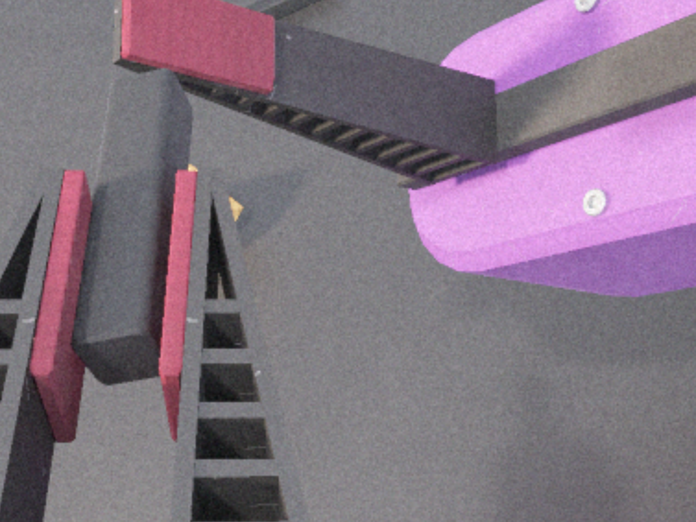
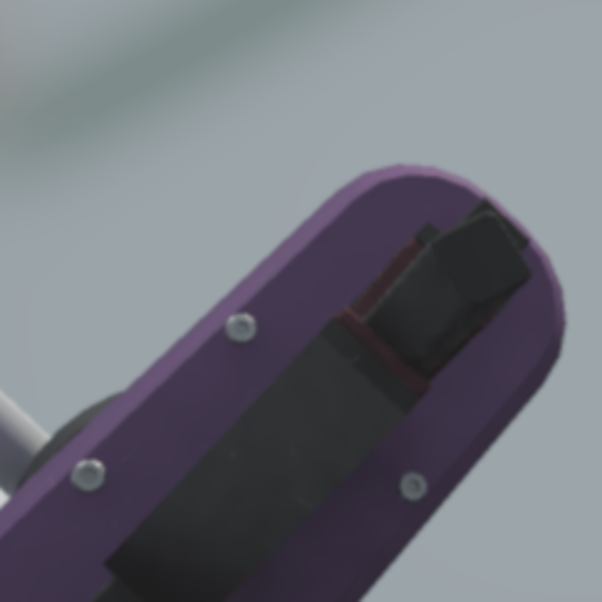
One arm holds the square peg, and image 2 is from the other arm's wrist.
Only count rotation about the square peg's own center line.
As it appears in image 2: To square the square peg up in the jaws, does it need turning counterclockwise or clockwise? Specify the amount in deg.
17 degrees counterclockwise
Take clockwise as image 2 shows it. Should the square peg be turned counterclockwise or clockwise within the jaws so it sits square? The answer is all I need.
Counterclockwise
